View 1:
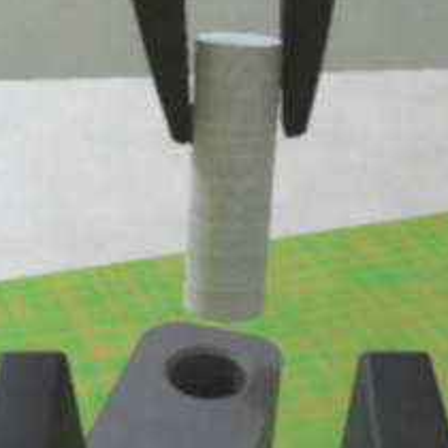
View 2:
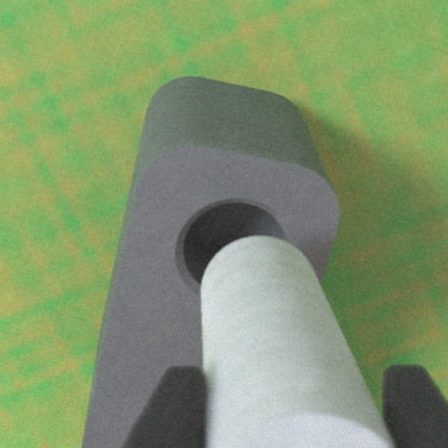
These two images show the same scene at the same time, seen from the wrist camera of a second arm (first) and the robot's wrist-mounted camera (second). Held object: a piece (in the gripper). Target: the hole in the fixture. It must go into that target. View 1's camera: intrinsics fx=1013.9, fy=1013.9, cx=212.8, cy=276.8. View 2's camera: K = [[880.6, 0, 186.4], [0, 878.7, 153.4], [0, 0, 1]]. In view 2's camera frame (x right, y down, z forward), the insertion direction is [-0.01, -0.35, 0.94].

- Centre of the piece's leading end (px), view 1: x=224, y=306
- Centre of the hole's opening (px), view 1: x=208, y=371
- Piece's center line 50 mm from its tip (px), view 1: x=237, y=79
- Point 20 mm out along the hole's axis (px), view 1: x=213, y=297
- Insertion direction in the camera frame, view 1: [-0.06, 0.85, 0.52]
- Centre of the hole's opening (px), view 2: x=235, y=254
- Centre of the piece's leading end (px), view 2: x=259, y=292
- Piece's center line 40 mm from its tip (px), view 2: x=288, y=413
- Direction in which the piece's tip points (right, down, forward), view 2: [0.00, -0.17, 0.99]
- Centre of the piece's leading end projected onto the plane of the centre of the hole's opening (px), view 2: x=250, y=244
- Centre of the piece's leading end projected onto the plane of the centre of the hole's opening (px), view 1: x=219, y=367
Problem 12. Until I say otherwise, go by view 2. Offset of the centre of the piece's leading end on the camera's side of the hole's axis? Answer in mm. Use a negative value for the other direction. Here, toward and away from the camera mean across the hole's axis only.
1.4
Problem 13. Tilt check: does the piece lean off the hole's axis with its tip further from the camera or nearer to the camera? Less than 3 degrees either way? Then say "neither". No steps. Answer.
Further
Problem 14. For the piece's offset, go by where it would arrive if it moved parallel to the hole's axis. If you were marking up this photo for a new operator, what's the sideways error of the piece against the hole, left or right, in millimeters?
Right, 2.8 mm
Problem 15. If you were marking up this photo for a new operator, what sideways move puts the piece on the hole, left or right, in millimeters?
Left, 2.8 mm
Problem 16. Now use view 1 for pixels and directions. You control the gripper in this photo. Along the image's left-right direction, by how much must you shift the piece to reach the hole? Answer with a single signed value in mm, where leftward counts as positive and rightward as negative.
+2.5 mm
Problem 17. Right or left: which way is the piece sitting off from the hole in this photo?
right
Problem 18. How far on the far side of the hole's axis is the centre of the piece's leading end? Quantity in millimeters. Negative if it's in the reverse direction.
1.9
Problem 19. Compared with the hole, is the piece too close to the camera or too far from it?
Too far
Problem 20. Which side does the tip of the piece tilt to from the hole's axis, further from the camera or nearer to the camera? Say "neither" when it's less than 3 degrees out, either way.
Nearer
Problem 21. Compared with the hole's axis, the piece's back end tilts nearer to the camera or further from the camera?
Further
